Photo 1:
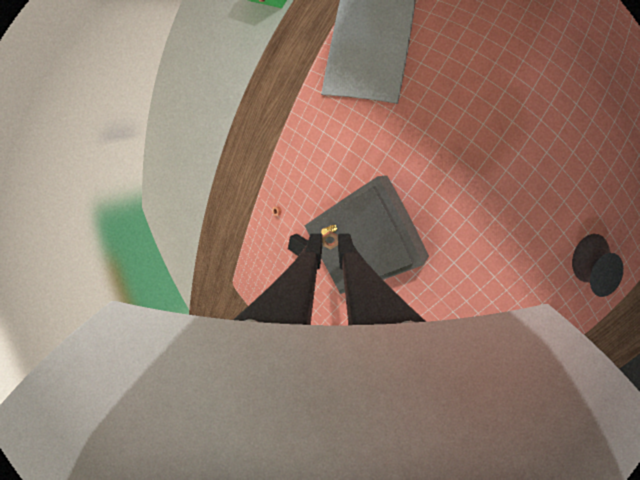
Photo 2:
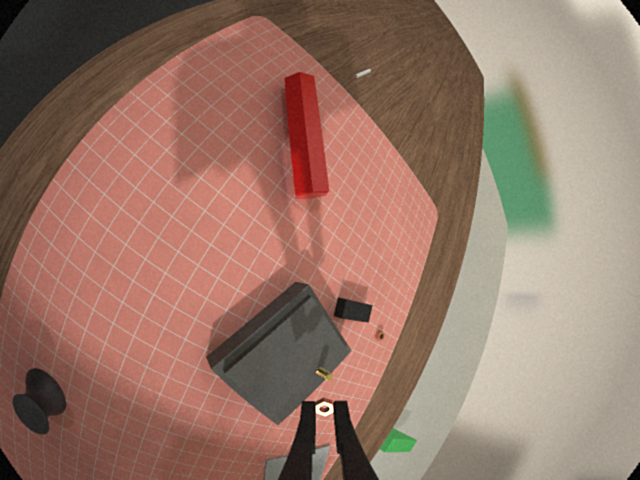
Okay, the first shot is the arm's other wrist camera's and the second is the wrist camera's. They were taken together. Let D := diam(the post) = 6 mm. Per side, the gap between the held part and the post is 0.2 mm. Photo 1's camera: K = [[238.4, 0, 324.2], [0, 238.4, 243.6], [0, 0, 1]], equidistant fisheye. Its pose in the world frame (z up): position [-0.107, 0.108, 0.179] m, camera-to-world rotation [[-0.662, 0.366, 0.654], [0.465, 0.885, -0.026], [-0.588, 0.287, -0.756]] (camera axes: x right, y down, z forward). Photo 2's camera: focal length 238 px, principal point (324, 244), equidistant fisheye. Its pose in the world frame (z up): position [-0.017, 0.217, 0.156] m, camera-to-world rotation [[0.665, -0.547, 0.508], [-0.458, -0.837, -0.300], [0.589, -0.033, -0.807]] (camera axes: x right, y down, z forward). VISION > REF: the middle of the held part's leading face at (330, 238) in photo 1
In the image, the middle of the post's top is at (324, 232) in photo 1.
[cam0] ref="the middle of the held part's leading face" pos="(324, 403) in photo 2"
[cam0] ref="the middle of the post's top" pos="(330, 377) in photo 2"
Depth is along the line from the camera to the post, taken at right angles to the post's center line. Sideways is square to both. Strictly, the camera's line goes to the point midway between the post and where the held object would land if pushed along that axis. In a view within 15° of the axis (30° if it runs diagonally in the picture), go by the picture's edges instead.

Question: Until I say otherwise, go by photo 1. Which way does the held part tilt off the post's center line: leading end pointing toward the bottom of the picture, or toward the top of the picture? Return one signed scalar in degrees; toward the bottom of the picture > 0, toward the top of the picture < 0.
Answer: -14
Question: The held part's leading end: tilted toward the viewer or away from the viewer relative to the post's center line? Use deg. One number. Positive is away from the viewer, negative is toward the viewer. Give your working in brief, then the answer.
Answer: Leading end at (330, 238)
10 mm back along its center line: (330, 243)
If it were straight, that would be at (321, 243)
The difference has a component of 6.3 px toward the viewer
At about 1.22 px/mm, that's 6.3 / 1.22 = 5.2 mm
Its back end leans asin(5.2 / 10) = 31° that way, so its leading end points away from the viewer
So: 31
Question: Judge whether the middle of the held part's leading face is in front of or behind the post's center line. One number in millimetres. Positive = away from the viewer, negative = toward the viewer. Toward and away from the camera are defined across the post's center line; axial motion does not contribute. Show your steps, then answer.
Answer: Photo 1: leading end at (330, 238), post at (324, 232)
Photo 2: leading end at (324, 403), post at (330, 377)
Let g be the gap along the axis, d the offset away from photo 1's camera, and s the offset downward in photo 1
s ≈ 6.0 mm
In photo 1 it looks -1.8 mm out along the axis: 0.64 g + 0.77 d - 0.02 s = -1.8
In photo 2 it looks 15.7 mm across the axis (down is positive): -0.96 d - 0.29 s = 15.7
Solving: g = 19.2 mm, d = -18.2 mm
So: -18.2
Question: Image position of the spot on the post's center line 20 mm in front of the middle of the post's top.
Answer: (307, 239)
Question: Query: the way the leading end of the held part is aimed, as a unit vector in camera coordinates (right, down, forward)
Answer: [0.02, -0.31, 0.95]
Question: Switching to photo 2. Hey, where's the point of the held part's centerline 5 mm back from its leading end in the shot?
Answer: (324, 408)
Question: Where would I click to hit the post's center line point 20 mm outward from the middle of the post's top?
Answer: (349, 389)
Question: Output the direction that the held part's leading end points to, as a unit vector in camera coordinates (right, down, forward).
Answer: [-0.02, 0.00, 1.00]
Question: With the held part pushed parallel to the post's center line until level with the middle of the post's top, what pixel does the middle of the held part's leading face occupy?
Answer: (306, 390)
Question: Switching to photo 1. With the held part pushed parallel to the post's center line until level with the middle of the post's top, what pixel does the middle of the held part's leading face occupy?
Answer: (345, 231)
